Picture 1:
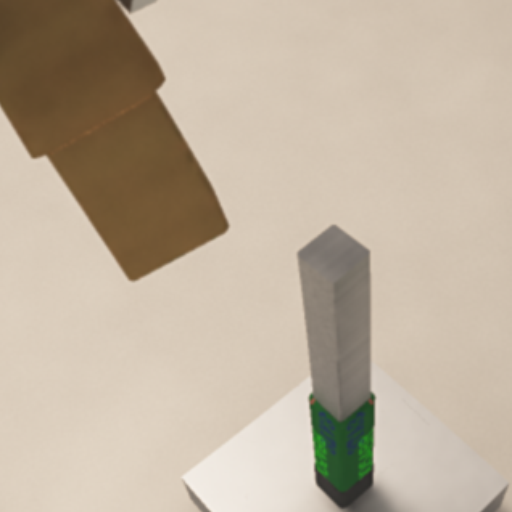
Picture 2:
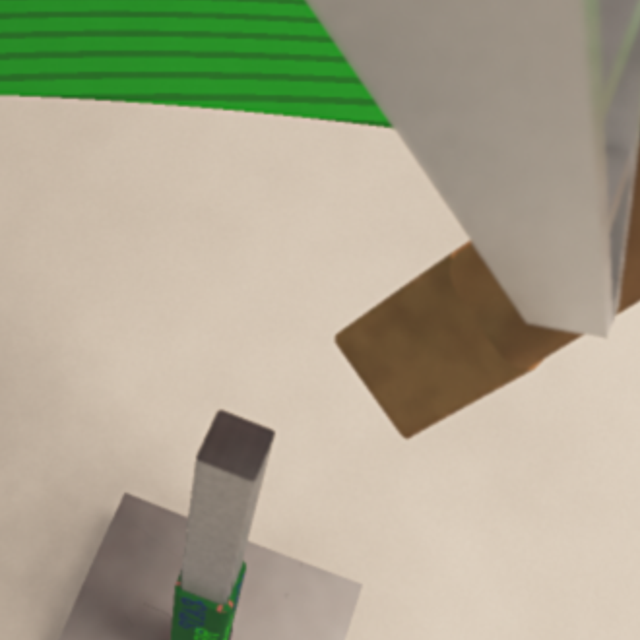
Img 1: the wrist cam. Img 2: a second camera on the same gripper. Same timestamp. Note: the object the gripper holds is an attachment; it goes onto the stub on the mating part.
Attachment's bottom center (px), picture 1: (174, 233)
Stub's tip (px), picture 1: (333, 252)
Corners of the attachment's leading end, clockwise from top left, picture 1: (122, 236), (213, 186), (232, 231), (130, 285)
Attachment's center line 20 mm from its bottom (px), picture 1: (83, 89)
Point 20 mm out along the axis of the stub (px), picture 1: (320, 122)
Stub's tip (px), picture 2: (236, 444)
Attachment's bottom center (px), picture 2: (400, 363)
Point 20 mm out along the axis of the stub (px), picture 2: (263, 322)
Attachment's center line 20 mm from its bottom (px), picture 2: (541, 276)
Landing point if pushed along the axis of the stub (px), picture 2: (389, 388)
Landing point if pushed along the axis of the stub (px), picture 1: (181, 259)

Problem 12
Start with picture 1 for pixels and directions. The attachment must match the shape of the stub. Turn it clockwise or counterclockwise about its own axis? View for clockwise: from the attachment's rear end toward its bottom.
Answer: Counterclockwise

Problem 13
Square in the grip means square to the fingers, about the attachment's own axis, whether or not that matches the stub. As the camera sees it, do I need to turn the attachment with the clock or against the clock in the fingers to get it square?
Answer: against

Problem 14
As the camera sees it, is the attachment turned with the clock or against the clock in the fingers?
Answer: with

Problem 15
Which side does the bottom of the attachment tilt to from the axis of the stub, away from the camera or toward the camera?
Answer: Toward

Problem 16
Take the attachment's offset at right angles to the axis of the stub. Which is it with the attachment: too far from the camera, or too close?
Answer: Too far from the camera, 3.3 mm.

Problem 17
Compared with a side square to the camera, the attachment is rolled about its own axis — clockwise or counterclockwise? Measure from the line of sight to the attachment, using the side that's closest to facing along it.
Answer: Clockwise

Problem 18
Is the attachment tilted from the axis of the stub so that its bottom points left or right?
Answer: Right

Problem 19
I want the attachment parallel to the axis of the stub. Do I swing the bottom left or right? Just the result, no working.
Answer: Left
